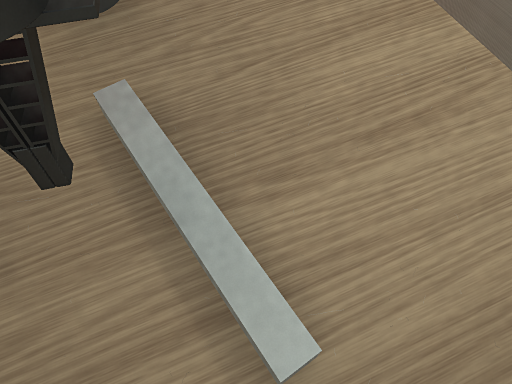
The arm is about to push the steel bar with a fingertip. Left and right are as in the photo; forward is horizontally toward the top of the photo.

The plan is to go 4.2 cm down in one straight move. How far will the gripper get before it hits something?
All the way
